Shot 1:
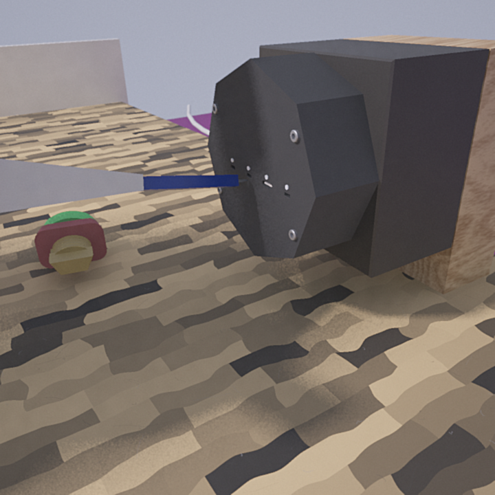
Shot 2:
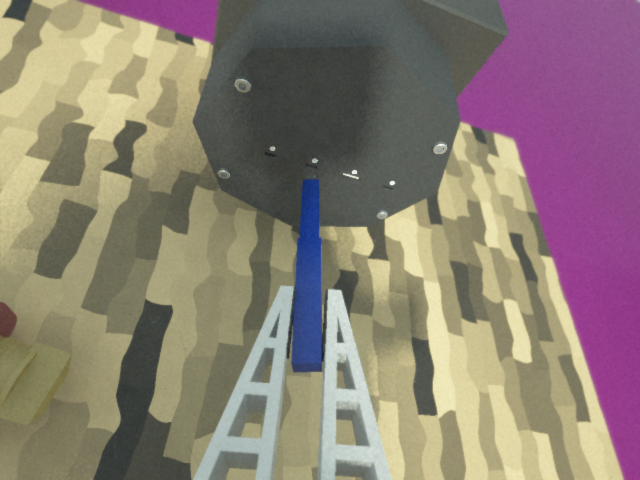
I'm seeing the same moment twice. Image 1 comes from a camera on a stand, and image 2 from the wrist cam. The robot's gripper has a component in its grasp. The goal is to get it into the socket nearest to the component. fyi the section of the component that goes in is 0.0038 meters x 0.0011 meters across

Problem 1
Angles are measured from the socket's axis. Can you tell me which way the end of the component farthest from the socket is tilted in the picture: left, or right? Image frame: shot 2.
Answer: Right
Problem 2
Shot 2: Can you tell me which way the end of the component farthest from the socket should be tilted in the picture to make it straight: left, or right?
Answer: Left
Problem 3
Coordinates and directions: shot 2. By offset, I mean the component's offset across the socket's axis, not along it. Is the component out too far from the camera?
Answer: Yes
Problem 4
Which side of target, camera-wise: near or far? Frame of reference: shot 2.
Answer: Far.
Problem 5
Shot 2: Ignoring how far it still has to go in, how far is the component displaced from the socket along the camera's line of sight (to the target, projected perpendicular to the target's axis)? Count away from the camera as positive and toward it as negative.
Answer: +2.2 mm
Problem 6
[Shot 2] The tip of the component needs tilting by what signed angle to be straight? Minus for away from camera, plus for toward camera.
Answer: +10°
